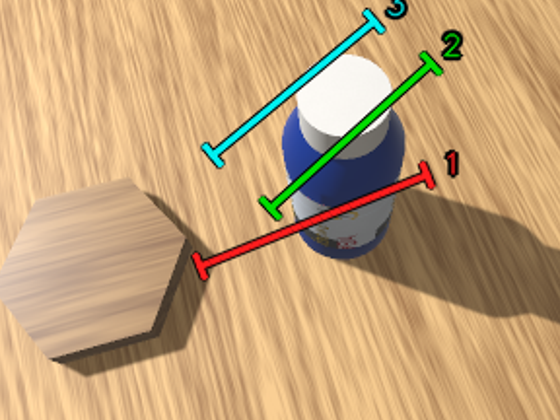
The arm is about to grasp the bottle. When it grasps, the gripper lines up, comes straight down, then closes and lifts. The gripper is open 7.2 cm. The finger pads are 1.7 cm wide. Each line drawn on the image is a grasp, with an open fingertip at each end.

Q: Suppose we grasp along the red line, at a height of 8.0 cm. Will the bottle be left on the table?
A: Yes
